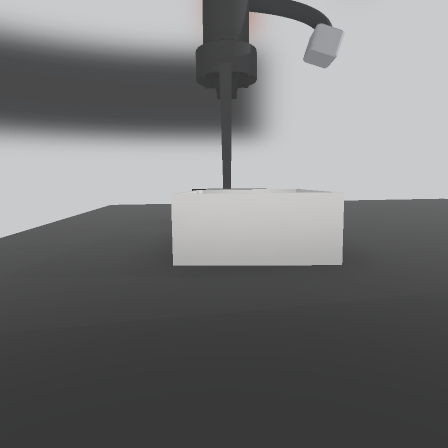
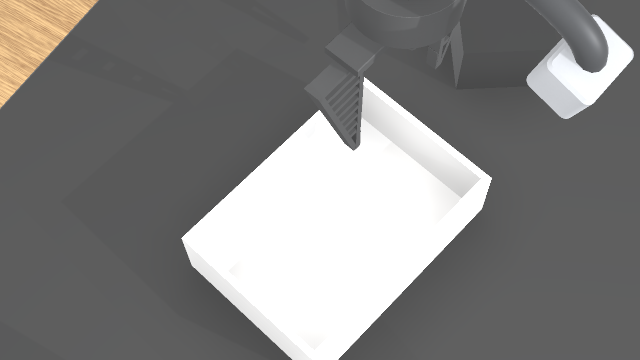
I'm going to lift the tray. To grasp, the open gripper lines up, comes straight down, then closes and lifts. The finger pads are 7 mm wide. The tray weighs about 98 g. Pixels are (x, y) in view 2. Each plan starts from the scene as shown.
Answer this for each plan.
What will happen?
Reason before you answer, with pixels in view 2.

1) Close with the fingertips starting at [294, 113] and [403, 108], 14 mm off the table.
Way in: clear.
The fingers overlap it by 28 mm from their tips.
They meet a corner or a slope.
That's too steep for friction to hold.
Answer: It slips out as the fingers close.

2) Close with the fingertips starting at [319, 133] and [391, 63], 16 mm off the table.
Way in: a finger hits the tray at [322, 116].
Answer: A finger hits the tray on the way in.

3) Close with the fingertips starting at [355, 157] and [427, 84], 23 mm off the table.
Way in: clear.
The fingers overlap it by 18 mm from their tips.
Width at the pads: 3 mm
Once gripped, the pads press on it head-on.
Weight: about 98 g
Center of mass: [338, 227], 69 mm horizontally from the middle of where it's gripped
The pads can hold that.
Answer: It's held firmly, and lifts cleanly.

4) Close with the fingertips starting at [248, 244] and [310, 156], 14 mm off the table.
Way in: a finger hits the tray at [306, 131].
Answer: A finger hits the tray on the way in.
